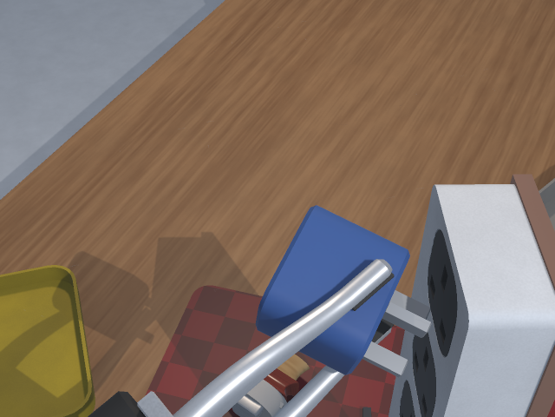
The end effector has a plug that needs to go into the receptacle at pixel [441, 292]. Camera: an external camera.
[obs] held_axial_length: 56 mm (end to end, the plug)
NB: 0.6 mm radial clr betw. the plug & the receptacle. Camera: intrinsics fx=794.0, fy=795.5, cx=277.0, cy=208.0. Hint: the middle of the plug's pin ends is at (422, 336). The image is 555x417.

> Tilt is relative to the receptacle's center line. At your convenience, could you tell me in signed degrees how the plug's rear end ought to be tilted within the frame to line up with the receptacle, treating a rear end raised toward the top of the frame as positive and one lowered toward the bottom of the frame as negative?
-27.5°
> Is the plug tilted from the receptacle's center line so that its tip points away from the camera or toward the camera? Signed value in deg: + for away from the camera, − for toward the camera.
-5.3
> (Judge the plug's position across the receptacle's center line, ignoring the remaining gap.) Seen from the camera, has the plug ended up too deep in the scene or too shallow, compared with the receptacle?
Too shallow
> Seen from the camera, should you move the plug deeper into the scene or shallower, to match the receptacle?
Deeper
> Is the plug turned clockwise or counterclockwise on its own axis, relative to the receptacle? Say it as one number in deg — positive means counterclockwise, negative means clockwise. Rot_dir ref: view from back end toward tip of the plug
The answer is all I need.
-22.9
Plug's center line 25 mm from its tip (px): (358, 304)
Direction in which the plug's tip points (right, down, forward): [0.89, 0.44, -0.12]
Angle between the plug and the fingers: 67.9 deg
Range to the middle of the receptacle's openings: 30.6 cm
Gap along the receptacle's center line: 10 mm
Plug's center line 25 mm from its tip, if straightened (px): (352, 337)
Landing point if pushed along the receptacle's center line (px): (451, 335)
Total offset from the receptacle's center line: 20 mm
